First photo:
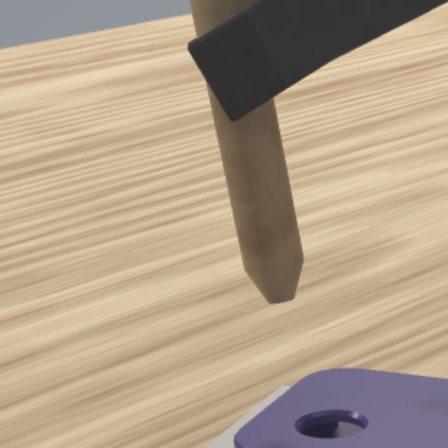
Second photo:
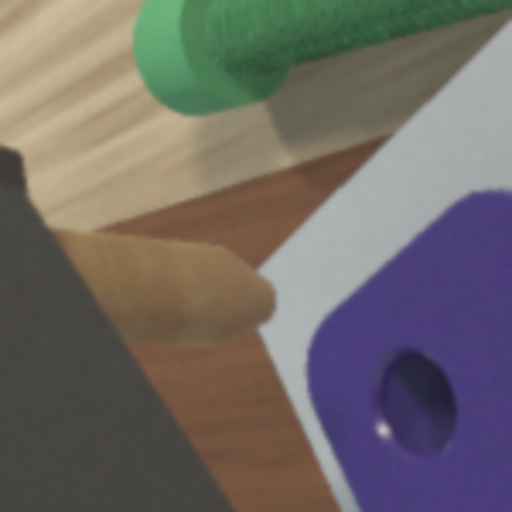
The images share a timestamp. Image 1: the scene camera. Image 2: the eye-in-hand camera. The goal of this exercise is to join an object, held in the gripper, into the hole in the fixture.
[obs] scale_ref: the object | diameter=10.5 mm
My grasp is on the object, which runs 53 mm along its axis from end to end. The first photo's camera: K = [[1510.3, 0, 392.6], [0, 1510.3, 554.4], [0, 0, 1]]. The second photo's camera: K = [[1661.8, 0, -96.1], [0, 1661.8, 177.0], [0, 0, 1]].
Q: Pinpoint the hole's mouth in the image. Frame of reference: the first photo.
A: [331, 423]

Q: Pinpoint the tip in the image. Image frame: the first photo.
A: [281, 300]

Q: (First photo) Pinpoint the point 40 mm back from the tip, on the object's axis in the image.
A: [234, 60]

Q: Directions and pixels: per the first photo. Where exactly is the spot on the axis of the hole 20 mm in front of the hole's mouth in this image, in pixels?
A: [325, 312]

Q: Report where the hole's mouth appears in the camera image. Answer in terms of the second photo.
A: [412, 404]

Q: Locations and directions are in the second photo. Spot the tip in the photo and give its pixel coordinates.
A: [263, 301]

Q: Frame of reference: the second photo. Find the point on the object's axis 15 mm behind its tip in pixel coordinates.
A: [140, 290]

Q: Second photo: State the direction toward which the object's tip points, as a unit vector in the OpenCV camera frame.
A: [0.90, 0.11, 0.42]

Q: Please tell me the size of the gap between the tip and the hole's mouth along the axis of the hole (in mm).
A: 19 mm

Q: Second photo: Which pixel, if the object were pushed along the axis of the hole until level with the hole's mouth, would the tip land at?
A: [400, 283]

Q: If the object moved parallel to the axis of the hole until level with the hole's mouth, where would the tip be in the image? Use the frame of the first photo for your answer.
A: [288, 402]

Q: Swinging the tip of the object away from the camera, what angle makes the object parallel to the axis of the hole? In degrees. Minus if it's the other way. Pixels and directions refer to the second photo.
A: 1

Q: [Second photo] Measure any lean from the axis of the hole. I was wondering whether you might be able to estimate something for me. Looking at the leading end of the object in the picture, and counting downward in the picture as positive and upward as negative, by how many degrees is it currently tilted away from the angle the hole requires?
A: +10°

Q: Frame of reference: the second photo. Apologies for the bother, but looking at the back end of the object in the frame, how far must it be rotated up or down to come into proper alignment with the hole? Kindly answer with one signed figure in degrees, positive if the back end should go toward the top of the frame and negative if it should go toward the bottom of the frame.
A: -10°
